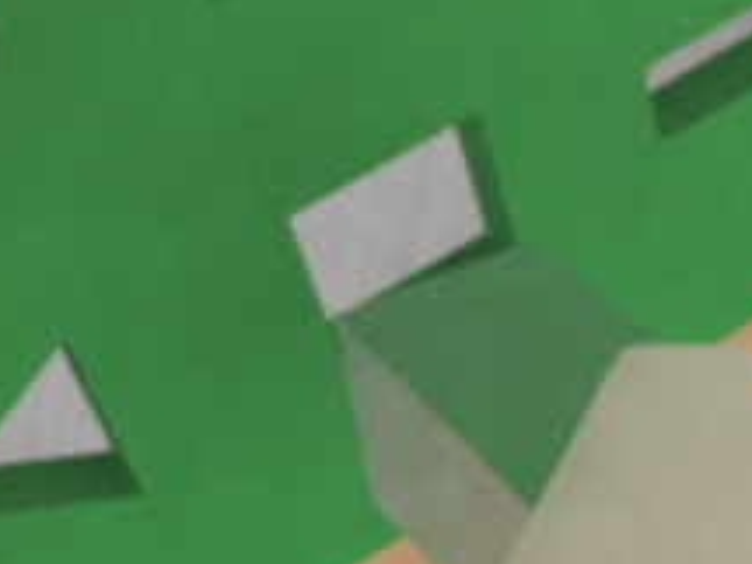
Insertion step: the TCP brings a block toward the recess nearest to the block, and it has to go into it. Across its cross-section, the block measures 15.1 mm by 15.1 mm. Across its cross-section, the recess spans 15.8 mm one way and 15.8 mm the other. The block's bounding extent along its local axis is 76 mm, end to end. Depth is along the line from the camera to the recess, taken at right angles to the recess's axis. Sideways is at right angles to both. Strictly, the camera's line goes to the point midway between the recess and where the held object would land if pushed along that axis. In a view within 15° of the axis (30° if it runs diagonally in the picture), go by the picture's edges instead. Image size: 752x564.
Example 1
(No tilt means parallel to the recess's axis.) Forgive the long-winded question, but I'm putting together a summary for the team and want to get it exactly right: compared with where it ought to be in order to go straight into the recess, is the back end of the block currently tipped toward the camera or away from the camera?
Toward

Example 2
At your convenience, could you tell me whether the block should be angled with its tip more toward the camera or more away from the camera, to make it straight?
Toward

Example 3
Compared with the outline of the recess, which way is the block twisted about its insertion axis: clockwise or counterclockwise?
It's twisted clockwise.

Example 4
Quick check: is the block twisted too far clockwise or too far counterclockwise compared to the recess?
clockwise

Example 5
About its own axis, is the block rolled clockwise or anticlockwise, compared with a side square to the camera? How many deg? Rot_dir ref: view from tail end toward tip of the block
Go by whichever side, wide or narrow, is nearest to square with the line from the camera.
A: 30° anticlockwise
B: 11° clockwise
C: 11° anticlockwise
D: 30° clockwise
D
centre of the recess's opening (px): (412, 244)
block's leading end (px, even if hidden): (448, 366)
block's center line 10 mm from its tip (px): (516, 431)
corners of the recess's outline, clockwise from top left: (289, 218), (479, 111), (524, 269), (347, 372)
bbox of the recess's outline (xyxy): [289, 111, 524, 372]
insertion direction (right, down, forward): [-0.57, -0.56, 0.61]
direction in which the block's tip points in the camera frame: [-0.53, -0.45, 0.72]
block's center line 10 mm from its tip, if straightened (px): (524, 447)
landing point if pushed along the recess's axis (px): (358, 269)
